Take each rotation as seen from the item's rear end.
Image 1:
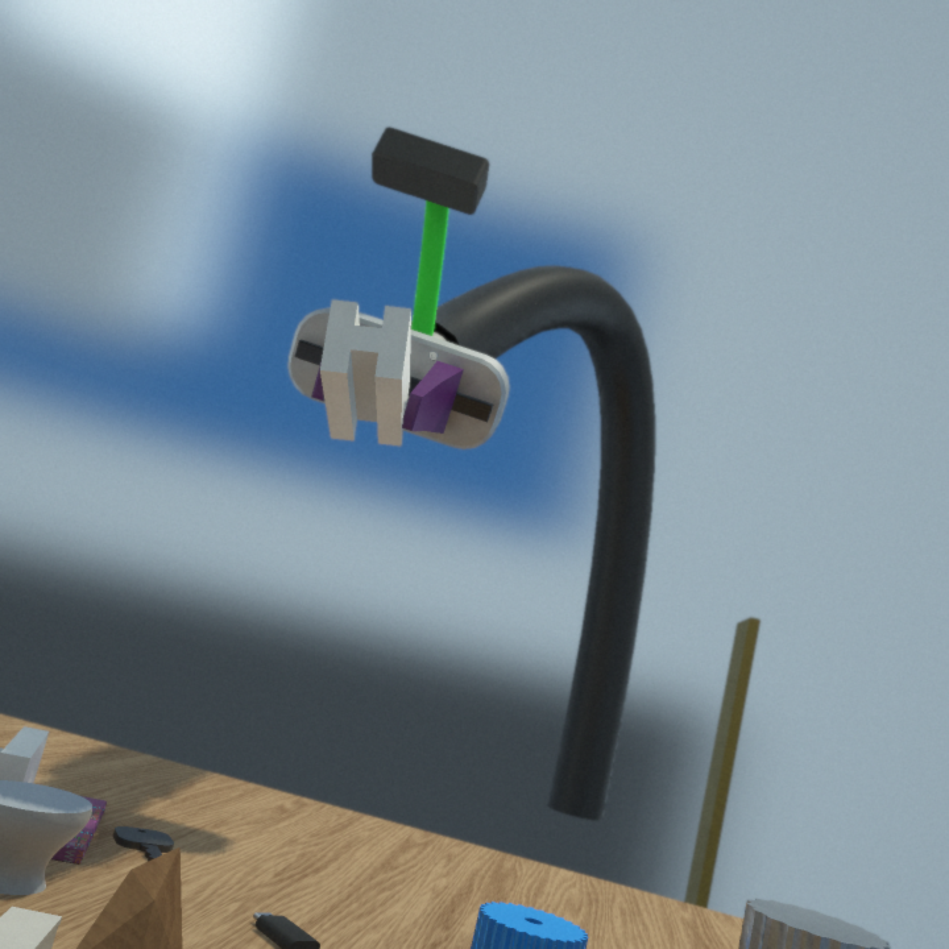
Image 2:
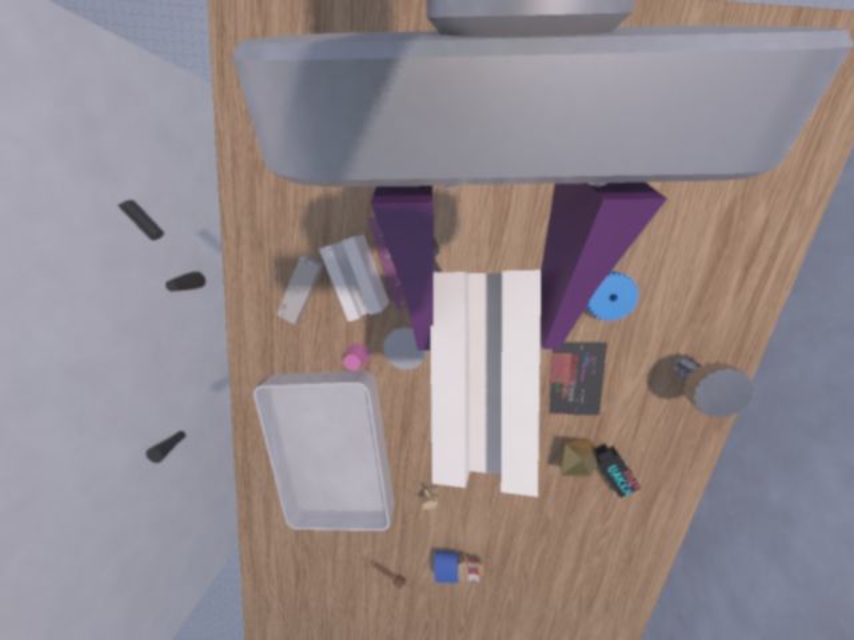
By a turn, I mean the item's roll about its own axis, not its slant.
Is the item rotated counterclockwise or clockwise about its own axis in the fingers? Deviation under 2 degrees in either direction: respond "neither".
clockwise
